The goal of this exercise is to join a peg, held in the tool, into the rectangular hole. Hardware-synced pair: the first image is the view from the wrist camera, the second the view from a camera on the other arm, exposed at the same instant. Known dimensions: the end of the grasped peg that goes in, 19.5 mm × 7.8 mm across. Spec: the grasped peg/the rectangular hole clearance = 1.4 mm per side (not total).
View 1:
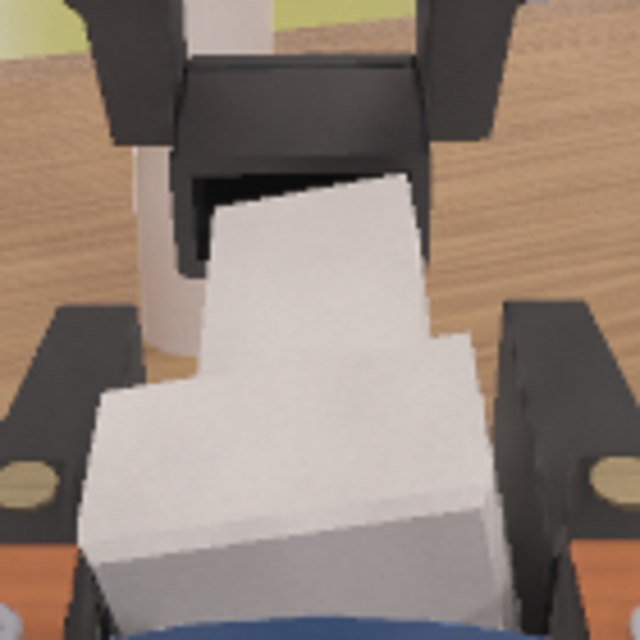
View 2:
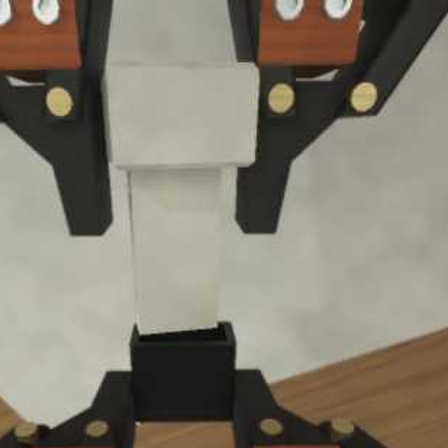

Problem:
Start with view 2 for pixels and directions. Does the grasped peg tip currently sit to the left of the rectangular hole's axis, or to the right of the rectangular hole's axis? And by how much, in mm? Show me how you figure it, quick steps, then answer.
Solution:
Leading end at (176, 324), rectangular hole at (182, 332)
Gap along the axis ≈ 2.8 mm
Pushed straight in, it lands at (176, 334)
Its miss has a component of 6.5 px to the left
Scale that way ≈ 3.85 px/mm
Offset = 6.5 / 3.85 = 1.7 mm
Answer: left, 1.7 mm

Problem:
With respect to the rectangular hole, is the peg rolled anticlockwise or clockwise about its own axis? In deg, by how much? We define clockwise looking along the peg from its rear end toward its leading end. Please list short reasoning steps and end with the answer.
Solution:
Across its leading end, its midline runs from (138, 328) to (213, 321)
Matched to the rectangular hole, that would run from (138, 325) to (214, 324)
So it's rolled about 11° anticlockwise
Answer: anticlockwise, 11°

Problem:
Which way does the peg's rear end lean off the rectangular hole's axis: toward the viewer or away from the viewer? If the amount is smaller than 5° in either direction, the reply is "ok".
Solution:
ok

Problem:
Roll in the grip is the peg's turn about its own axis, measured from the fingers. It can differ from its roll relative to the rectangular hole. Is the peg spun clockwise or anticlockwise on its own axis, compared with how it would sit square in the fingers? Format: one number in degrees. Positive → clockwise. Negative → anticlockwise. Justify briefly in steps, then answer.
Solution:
Across its leading end, its midline runs from (138, 328) to (213, 321)
Square in the fingers, that would run from (138, 325) to (214, 324)
So it's rolled about 11° anticlockwise
Answer: -11

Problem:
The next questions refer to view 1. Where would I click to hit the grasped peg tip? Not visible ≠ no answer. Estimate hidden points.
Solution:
(317, 223)

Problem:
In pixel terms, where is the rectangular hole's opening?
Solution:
(301, 217)

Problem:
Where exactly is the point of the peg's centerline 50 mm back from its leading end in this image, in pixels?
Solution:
(321, 605)

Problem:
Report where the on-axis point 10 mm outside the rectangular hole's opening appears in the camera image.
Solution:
(300, 273)

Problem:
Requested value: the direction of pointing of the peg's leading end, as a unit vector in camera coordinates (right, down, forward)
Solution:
[0.02, -0.58, 0.82]

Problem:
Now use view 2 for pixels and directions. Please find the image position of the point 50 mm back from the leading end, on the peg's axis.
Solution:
(171, 100)

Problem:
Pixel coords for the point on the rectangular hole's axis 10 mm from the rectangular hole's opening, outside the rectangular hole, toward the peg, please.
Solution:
(182, 296)

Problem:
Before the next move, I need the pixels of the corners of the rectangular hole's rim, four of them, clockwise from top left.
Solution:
(141, 325), (223, 324), (227, 341), (138, 342)

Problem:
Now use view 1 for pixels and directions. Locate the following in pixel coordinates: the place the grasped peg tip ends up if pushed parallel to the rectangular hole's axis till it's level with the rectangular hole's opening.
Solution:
(317, 208)

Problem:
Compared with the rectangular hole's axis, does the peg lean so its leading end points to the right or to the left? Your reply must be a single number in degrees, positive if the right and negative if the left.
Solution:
0

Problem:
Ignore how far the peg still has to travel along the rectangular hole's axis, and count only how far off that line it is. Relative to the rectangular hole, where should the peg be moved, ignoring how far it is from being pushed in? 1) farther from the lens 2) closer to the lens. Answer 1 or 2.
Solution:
1

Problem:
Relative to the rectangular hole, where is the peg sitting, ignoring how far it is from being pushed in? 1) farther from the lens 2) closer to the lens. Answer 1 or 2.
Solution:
2
